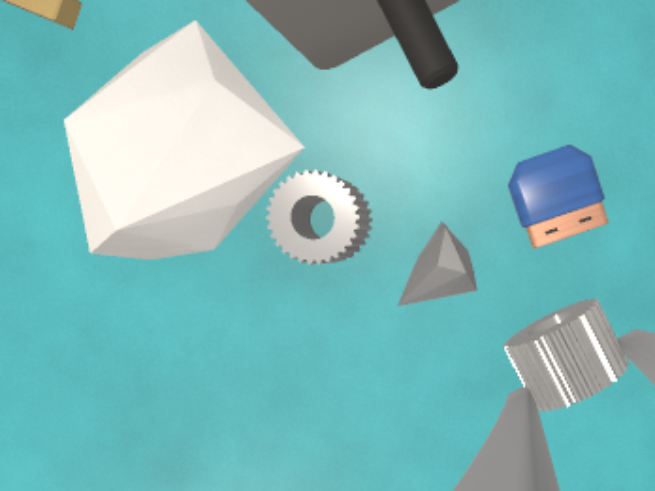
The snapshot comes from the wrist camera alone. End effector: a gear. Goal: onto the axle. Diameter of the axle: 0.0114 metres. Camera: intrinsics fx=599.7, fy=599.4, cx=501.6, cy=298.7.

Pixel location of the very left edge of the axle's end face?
(427, 88)
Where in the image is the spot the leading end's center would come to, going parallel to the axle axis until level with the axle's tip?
(432, 93)
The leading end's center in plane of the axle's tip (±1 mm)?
No
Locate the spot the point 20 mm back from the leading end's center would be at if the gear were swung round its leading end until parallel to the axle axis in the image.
(581, 383)
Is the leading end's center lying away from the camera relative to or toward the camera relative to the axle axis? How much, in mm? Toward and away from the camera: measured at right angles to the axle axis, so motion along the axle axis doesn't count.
Away, 6.9 mm
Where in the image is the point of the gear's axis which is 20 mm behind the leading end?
(580, 382)
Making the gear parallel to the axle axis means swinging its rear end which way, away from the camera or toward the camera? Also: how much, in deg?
Toward, 1°
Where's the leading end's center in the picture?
(550, 322)
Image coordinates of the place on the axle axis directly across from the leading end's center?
(564, 319)
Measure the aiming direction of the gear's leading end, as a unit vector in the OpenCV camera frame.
[-0.45, -0.89, -0.10]
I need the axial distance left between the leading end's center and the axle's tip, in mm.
72.6 mm
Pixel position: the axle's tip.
(441, 80)
